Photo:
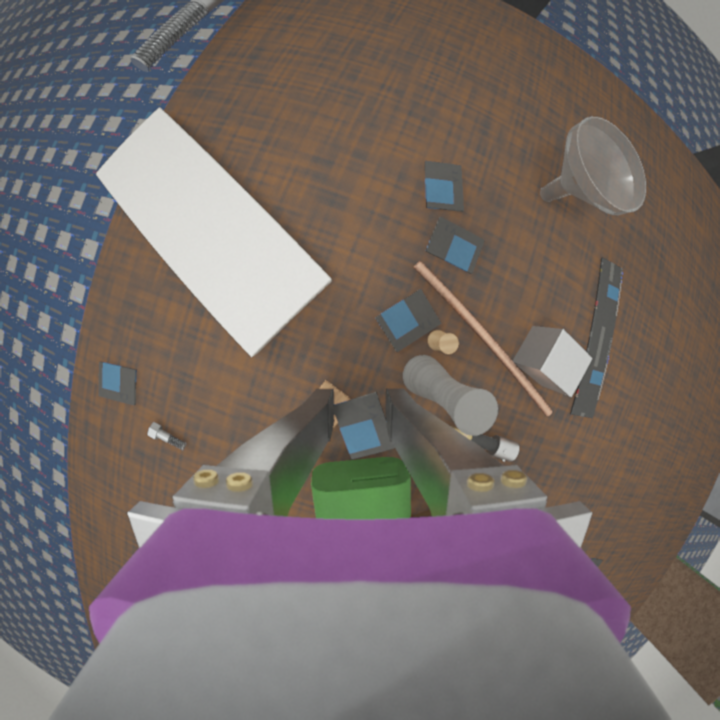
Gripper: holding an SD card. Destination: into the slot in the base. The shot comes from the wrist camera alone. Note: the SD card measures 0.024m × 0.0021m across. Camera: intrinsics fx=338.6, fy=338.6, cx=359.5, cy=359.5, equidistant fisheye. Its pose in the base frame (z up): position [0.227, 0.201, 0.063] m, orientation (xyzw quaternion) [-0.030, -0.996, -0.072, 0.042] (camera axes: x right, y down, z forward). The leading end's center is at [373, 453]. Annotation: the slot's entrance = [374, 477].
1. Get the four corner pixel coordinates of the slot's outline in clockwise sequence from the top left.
[351, 478], [396, 473], [397, 476], [352, 481]
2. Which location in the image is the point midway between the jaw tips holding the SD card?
[360, 405]
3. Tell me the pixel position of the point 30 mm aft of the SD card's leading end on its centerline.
[355, 402]
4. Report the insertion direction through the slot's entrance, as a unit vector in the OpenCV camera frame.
[0.07, 0.99, 0.15]
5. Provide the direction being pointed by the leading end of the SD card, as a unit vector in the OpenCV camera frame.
[0.32, 0.93, 0.17]
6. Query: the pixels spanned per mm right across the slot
1.9
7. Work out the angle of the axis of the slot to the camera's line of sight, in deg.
61°
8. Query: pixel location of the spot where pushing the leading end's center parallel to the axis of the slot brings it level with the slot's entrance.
[374, 475]
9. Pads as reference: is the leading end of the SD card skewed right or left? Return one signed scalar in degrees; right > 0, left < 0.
+19
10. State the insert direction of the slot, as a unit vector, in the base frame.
[-0.01, 1.00, 0.00]
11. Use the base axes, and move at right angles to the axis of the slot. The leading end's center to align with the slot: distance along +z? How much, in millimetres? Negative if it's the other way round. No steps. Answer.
+2.9
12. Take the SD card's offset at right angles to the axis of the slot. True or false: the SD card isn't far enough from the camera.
False
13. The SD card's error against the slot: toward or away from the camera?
Away
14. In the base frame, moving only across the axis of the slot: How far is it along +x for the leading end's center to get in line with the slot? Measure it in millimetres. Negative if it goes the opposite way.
+0.3
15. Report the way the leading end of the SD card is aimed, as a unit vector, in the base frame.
[-0.27, 0.96, 0.00]
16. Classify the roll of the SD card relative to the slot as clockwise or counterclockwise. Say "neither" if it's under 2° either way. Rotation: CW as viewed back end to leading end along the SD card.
Clockwise
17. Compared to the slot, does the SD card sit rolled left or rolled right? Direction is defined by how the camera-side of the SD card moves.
Left
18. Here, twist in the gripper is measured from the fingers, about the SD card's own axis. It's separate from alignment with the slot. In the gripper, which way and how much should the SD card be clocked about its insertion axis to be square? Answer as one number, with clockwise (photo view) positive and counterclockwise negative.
-5°
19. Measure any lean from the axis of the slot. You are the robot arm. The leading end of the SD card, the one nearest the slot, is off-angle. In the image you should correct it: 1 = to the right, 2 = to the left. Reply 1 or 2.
2
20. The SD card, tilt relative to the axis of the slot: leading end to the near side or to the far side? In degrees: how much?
Far side, 2°
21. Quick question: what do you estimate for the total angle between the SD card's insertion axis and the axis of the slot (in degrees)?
15°
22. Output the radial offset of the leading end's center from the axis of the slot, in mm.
2.9 mm
